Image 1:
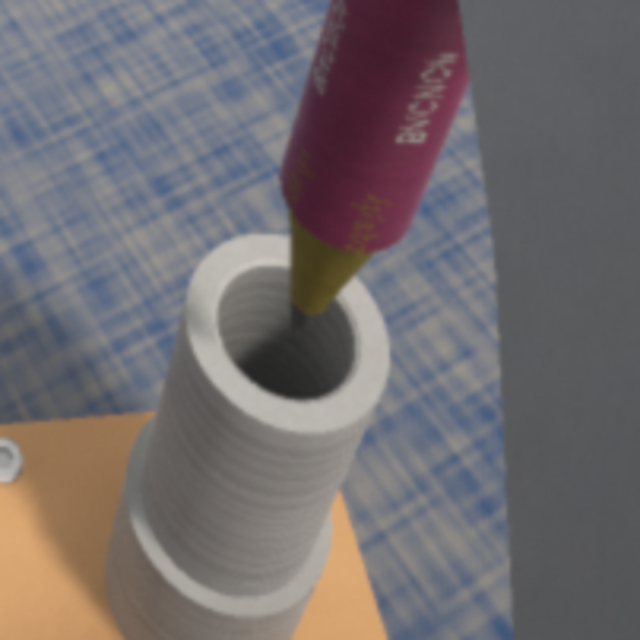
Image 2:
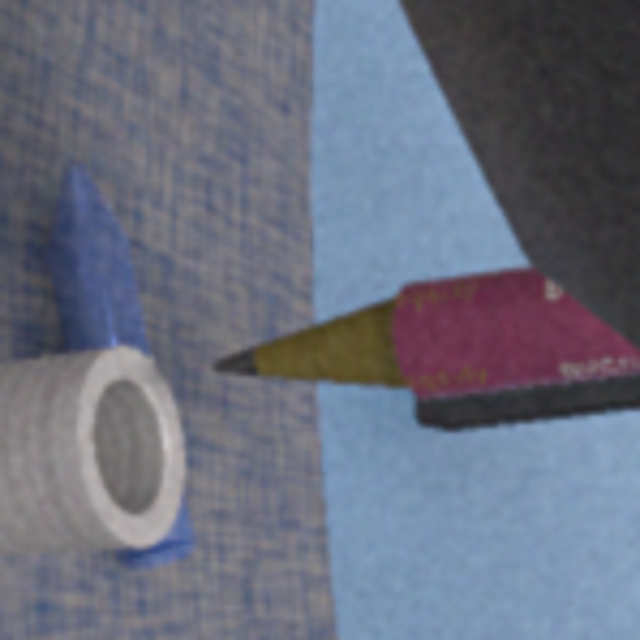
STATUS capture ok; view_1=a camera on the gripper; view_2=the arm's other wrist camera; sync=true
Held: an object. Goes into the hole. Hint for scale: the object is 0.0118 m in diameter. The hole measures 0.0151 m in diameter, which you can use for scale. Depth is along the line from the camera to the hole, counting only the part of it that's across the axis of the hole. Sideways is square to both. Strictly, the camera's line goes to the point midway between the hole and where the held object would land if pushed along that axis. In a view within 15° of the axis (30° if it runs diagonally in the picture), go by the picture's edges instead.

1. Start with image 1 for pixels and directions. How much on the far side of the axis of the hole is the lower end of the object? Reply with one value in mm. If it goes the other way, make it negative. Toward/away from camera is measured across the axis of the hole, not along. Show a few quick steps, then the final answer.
Image 1: leading end at x=297, y=328, hole at x=286, y=327
Image 2: leading end at x=215, y=367, hole at x=133, y=446
Let g be the gap along the axis, d the offset away from image 1's camera, and s the offset to the right in image 1
s ≈ 1.0 mm
In image 1 it looks 0.4 mm out along the axis: 0.51 g + 0.86 d = 0.4
In image 2 it looks 10.1 mm out along the axis: 0.83 g + 0.24 d - 0.51 s = 10.1
Solving: g = 15.3 mm, d = -8.6 mm
=> -8.6

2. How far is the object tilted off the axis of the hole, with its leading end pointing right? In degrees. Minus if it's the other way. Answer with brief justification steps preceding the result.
Leading end at x=297, y=328
30 mm back along its center line: x=357, y=157
If it were straight, that would be at x=357, y=156
The difference has a component of 0.7 px right
At about 12.46 px/mm, that's 0.7 / 12.46 = 0.1 mm
Its rear end leans asin(0.1 / 30) = 0° that way
=> 0
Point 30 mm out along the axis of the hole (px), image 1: x=338, y=174
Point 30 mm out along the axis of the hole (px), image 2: x=358, y=421
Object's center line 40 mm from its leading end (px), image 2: x=556, y=322
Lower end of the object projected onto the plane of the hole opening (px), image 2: x=104, y=381
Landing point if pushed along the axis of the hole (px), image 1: x=271, y=401
